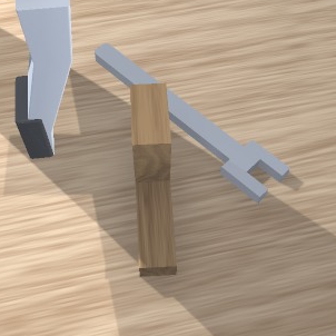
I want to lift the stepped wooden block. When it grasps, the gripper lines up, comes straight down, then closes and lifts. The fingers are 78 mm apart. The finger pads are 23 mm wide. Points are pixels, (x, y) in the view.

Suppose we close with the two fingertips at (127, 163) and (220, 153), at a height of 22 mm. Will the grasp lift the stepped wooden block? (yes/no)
yes
